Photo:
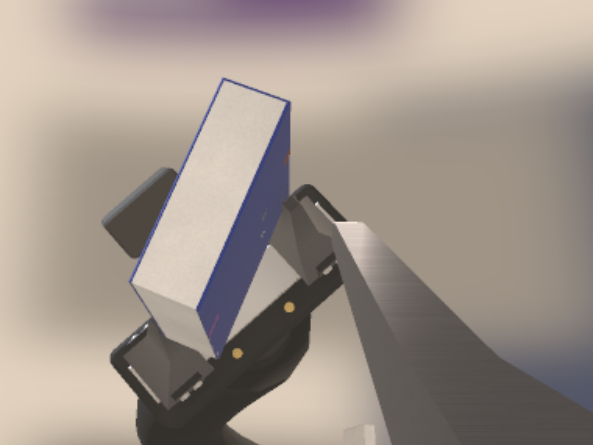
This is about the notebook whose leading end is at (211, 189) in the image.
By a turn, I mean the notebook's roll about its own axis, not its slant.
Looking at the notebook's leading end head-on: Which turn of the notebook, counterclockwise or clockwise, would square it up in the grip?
Clockwise
